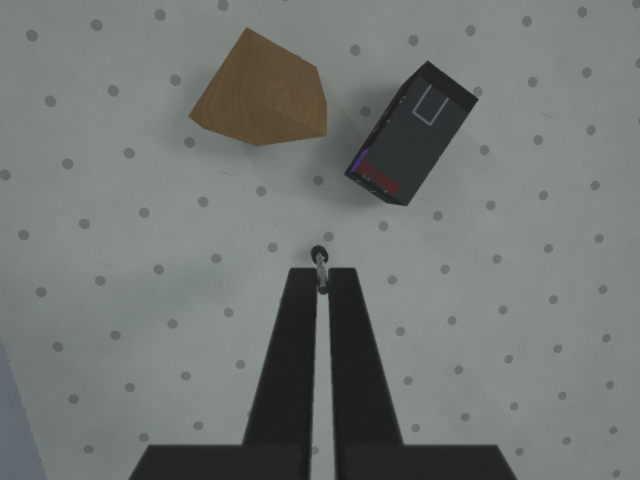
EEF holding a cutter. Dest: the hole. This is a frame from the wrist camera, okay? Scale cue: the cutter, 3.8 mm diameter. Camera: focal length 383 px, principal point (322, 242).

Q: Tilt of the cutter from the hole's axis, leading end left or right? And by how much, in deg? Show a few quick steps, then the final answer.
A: Leading end at (320, 256)
50 mm back along its center line: (323, 288)
If it were straight, that would be at (330, 281)
The difference has a component of 7.4 px left
At about 2.89 px/mm, that's 7.4 / 2.89 = 2.6 mm
Its rear end leans asin(2.6 / 50) = 3° that way, so its leading end points right
Answer: Right, 3 degrees
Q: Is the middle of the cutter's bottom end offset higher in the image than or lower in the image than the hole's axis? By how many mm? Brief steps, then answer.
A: Leading end at (320, 256), hole at (320, 257)
Gap along the axis ≈ 28.3 mm
Pushed straight in, it lands at (316, 247)
Its miss has a component of 10.2 px up in the image
Scale that way ≈ 1.8 px/mm
Offset = 10.2 / 1.8 = 5.7 mm
Answer: Higher, 5.7 mm
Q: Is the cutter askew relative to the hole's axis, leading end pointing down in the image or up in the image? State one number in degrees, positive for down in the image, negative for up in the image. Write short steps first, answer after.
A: Leading end at (320, 256)
50 mm back along its center line: (323, 288)
If it were straight, that would be at (330, 281)
The difference has a component of 6.9 px down in the image
At about 2.83 px/mm, that's 6.9 / 2.83 = 2.4 mm
Its rear end leans asin(2.4 / 50) = 3° that way, so its leading end points up in the image
Answer: -3
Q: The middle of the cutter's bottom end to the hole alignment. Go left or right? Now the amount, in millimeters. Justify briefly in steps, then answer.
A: Leading end at (320, 256), hole at (320, 257)
Gap along the axis ≈ 28.3 mm
Pushed straight in, it lands at (316, 247)
Its miss has a component of 3.8 px left
Scale that way ≈ 1.82 px/mm
Offset = 3.8 / 1.82 = 2.1 mm
Answer: Right, 2.1 mm
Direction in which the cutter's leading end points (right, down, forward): [-0.03, -0.19, 0.98]
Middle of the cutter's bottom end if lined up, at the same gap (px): (324, 267)
